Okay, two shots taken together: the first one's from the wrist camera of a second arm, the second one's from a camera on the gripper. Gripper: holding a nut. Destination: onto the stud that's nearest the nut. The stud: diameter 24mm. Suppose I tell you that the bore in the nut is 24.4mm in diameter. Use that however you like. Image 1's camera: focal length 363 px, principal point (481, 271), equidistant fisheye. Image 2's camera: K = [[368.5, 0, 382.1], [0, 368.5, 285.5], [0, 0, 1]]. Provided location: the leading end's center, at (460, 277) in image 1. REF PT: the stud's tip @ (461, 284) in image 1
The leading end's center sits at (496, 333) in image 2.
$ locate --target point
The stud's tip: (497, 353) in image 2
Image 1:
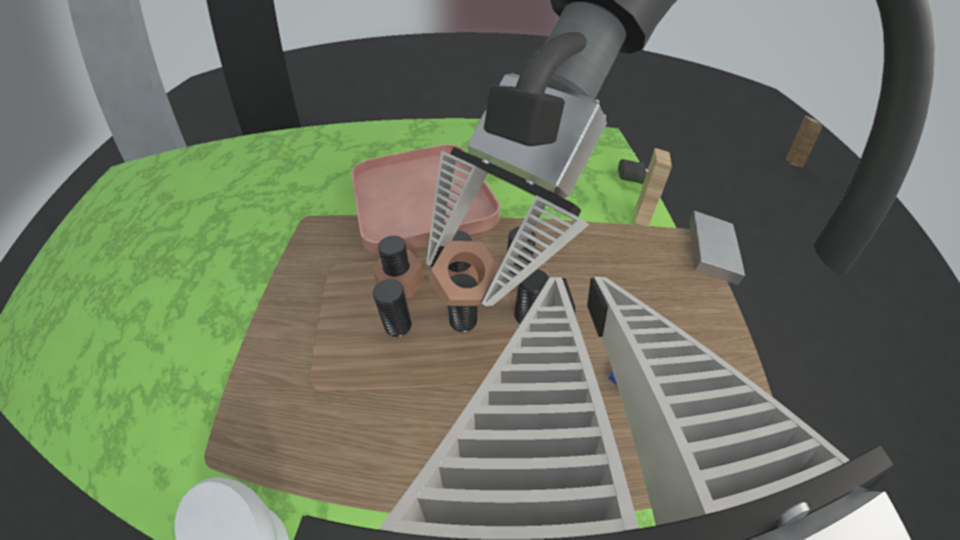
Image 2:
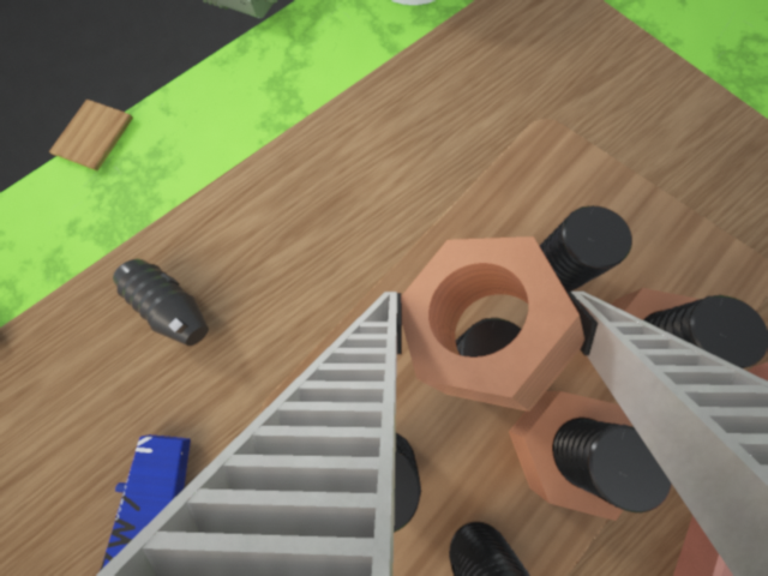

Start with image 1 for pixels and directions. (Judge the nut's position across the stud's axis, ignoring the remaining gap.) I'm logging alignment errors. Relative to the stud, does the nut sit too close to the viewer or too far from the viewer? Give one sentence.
It sits too close to the viewer.
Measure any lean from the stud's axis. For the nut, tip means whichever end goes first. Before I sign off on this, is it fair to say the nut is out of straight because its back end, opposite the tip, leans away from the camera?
No
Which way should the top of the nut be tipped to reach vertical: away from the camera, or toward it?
away
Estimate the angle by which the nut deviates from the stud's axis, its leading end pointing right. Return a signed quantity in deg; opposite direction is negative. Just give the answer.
-11
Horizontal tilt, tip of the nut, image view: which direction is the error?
Left
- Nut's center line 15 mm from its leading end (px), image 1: (465, 272)
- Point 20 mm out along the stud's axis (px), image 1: (461, 266)
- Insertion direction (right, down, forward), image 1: [-0.02, 0.67, 0.75]
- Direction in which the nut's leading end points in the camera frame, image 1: [-0.23, 0.26, 0.94]
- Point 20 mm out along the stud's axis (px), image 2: (516, 346)
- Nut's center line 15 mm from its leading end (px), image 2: (481, 315)
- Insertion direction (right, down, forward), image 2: [0.05, 0.27, 0.96]
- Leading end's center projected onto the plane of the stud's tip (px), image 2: (485, 340)
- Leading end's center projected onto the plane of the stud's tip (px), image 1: (461, 290)
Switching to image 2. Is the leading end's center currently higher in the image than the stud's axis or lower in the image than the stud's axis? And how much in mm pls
4 mm higher
